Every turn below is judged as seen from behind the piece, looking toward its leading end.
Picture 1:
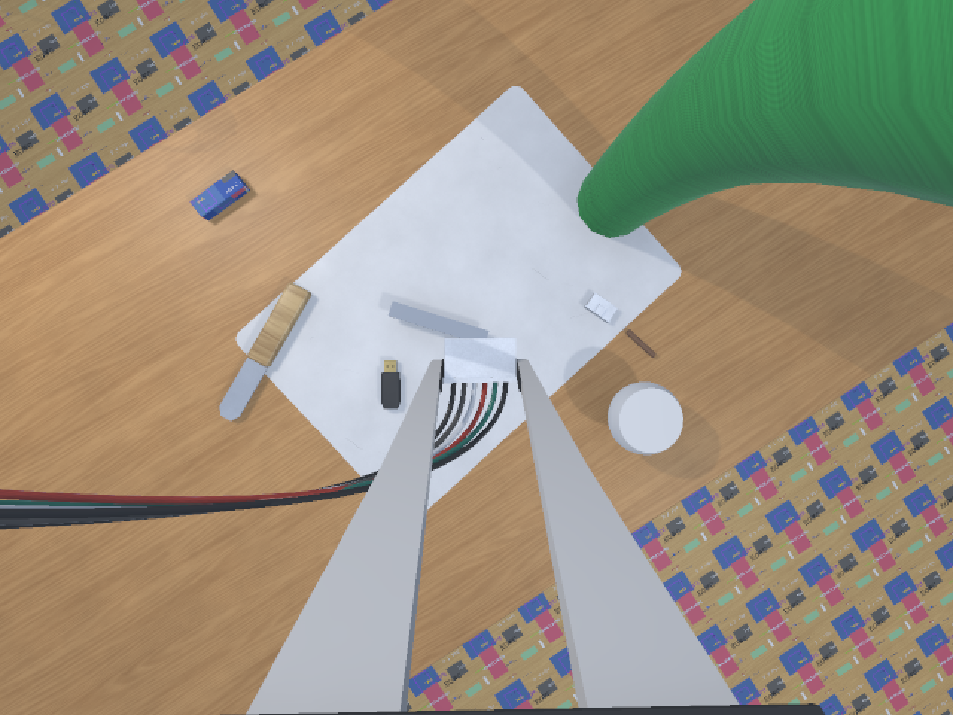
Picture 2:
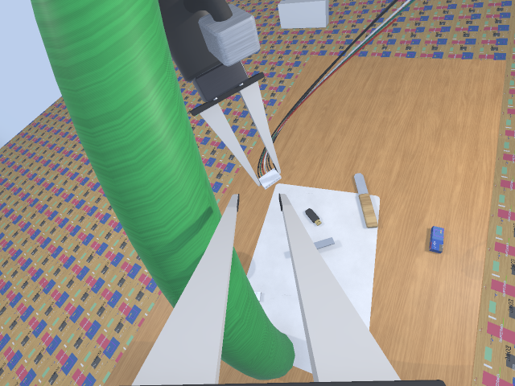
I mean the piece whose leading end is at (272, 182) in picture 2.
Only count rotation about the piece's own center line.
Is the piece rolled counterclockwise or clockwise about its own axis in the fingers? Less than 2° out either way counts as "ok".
Clockwise
